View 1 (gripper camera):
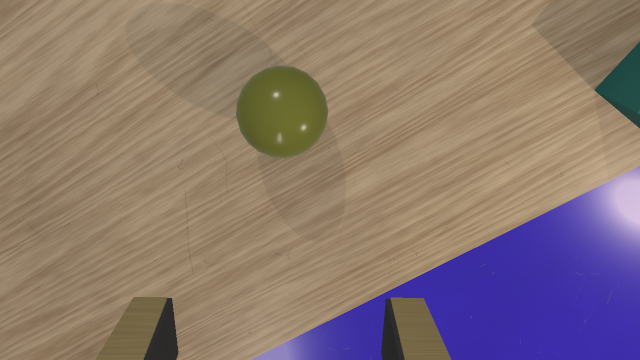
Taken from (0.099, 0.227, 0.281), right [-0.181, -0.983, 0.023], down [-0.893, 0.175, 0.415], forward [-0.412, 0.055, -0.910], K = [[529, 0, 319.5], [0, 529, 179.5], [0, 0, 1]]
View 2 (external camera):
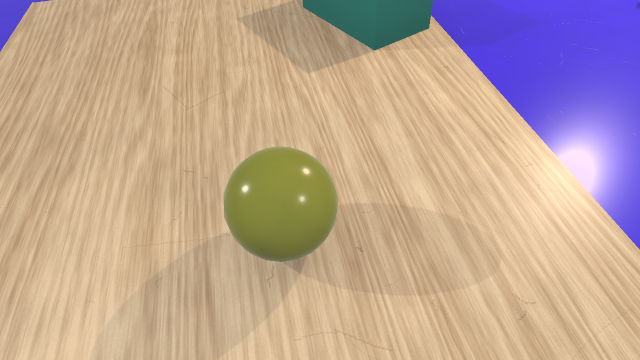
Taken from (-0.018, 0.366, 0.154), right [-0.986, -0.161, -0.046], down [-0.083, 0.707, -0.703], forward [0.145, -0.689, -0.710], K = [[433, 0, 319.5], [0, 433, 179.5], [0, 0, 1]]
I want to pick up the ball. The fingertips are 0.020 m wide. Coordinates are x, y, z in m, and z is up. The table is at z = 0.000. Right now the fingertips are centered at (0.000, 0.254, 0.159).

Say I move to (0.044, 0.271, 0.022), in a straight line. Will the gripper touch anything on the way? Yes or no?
Yes

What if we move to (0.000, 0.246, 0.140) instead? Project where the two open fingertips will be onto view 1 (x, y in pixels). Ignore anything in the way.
(212, 281) and (398, 282)

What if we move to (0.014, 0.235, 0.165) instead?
(225, 288) and (450, 288)

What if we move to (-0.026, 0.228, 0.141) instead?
(285, 338) and (462, 338)

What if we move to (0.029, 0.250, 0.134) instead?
(179, 196) and (373, 198)

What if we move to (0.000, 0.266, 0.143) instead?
(149, 298) and (338, 299)
